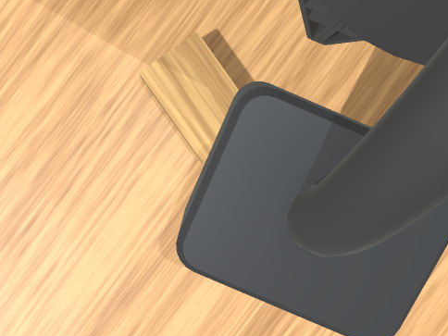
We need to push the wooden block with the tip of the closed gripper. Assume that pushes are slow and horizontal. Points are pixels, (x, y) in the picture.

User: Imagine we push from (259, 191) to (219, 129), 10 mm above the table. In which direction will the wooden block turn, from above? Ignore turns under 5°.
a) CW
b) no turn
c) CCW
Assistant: b
